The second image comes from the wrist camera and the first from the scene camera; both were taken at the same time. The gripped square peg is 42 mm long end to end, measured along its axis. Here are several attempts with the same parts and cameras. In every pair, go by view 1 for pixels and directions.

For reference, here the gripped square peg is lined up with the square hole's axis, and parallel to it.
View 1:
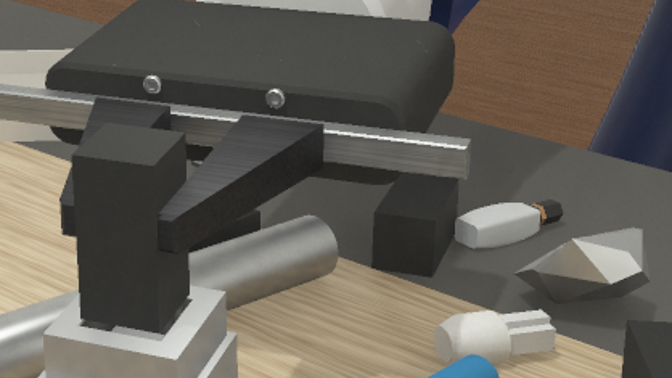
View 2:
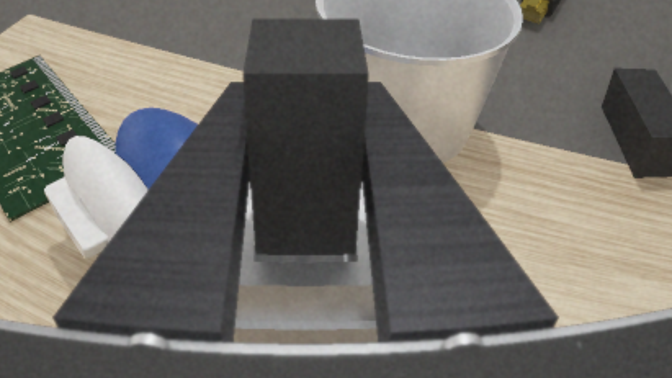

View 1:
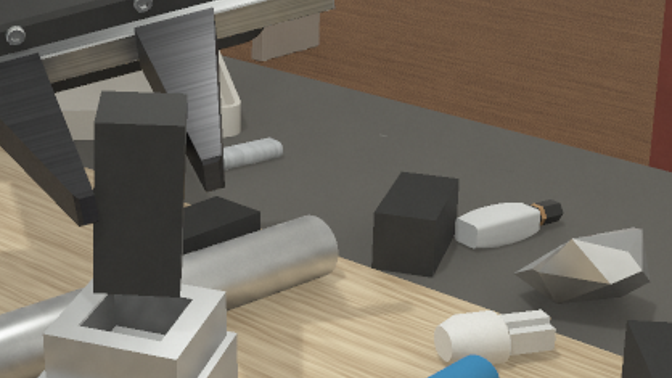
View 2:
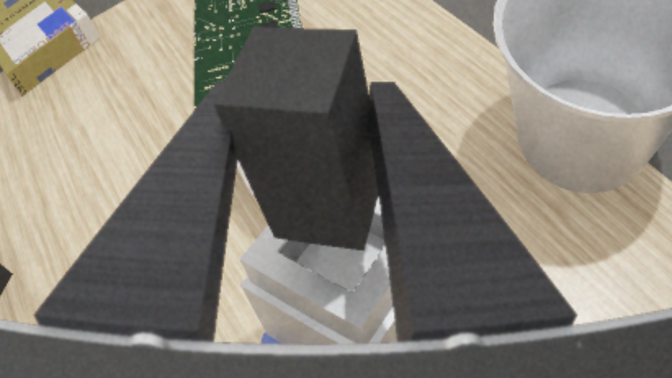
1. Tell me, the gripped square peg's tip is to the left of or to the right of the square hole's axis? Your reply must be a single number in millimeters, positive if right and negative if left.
1.0
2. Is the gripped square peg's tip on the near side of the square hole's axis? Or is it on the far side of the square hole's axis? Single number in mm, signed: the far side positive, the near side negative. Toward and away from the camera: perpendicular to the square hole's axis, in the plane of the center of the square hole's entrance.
-1.6
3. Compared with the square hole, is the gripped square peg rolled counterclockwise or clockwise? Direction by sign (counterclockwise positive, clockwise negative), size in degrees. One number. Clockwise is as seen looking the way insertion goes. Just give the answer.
19.0
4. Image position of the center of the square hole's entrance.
(136, 312)
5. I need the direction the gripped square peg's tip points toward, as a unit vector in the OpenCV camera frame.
[0.01, 0.94, 0.35]

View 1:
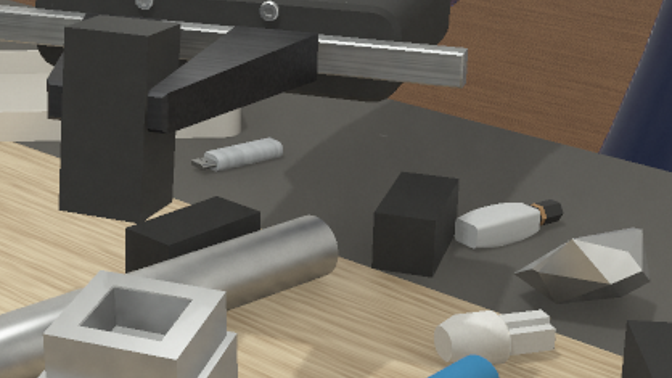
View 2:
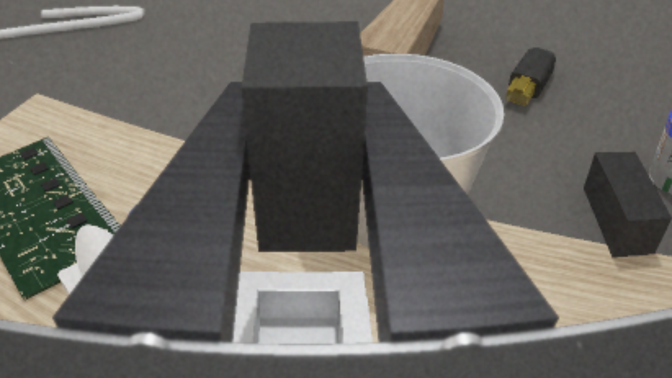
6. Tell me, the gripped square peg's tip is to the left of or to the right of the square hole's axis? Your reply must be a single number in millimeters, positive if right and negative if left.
-3.6
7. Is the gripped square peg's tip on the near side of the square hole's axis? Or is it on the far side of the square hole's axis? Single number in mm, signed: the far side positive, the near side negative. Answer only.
-2.9
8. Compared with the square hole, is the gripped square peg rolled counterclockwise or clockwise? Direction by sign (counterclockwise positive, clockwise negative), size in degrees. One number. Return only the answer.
0.0
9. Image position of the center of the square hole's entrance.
(136, 312)
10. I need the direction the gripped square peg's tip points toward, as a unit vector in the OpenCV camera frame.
[-0.03, 0.98, 0.21]

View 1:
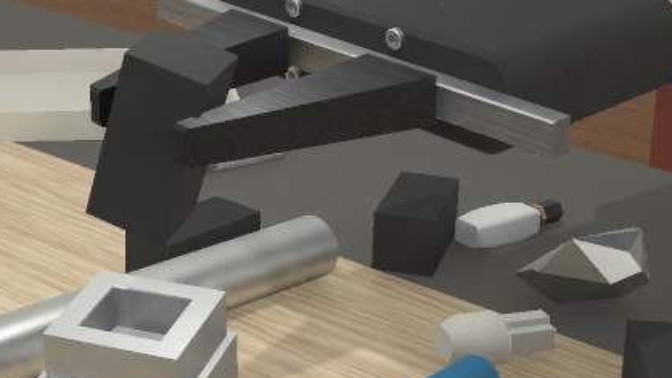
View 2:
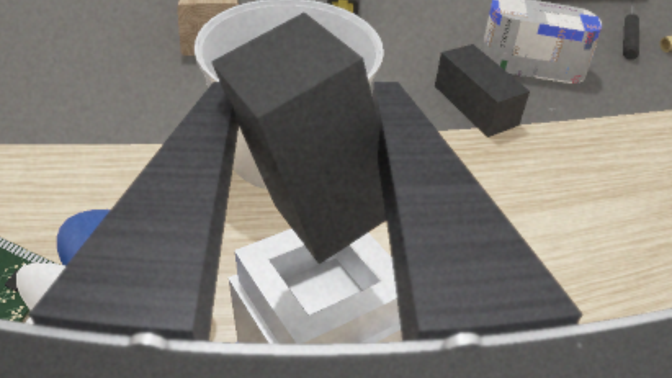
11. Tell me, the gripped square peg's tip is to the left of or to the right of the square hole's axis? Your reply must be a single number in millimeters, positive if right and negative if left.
2.0
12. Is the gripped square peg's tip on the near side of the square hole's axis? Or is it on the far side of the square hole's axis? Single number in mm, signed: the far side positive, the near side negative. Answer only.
3.7
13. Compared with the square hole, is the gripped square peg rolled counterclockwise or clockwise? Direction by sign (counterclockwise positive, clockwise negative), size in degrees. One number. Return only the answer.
-0.7
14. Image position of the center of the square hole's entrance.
(136, 312)
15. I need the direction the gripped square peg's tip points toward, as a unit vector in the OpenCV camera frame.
[-0.19, 0.87, 0.46]

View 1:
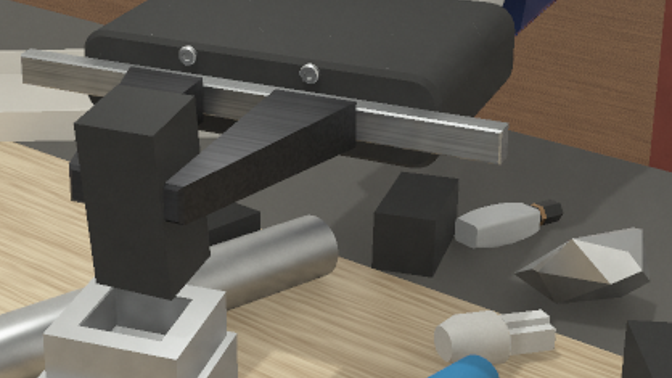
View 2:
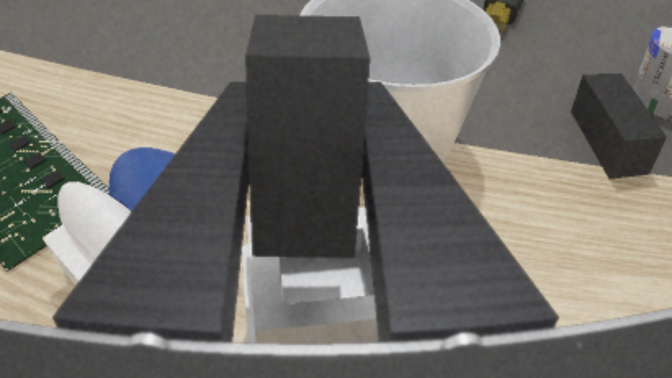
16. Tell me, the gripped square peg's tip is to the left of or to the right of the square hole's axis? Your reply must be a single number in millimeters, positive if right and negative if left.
4.5
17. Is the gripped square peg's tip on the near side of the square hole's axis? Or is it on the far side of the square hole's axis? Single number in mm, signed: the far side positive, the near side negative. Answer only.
-2.1
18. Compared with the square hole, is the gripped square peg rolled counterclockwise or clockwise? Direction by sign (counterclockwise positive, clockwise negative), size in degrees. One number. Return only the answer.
-6.6
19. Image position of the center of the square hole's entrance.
(136, 312)
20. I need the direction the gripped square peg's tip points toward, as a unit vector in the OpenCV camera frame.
[0.13, 0.89, 0.43]
